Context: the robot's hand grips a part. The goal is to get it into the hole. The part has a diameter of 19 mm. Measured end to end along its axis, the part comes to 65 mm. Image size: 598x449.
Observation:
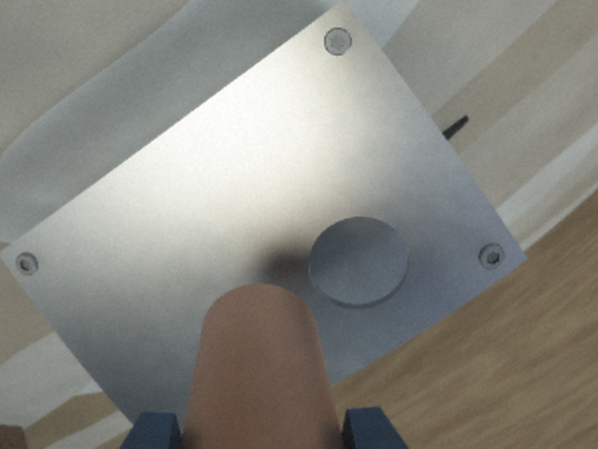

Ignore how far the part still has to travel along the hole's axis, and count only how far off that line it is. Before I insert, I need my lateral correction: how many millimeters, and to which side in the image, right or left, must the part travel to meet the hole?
16.0 mm, right
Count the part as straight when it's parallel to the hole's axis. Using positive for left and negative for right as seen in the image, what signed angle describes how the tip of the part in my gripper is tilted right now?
8°
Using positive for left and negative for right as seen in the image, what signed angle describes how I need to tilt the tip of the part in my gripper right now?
-8°
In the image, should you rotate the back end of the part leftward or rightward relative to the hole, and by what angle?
Leftward, 8°
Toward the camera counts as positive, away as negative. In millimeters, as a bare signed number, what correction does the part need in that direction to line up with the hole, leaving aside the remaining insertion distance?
7.2
